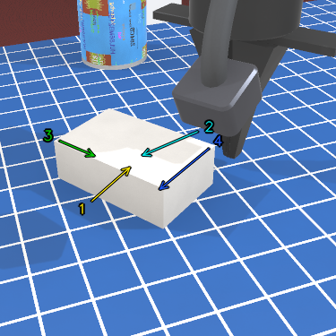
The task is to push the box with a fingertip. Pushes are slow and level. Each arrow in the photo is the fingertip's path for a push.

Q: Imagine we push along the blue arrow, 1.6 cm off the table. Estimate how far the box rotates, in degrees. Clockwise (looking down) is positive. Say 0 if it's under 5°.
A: 40
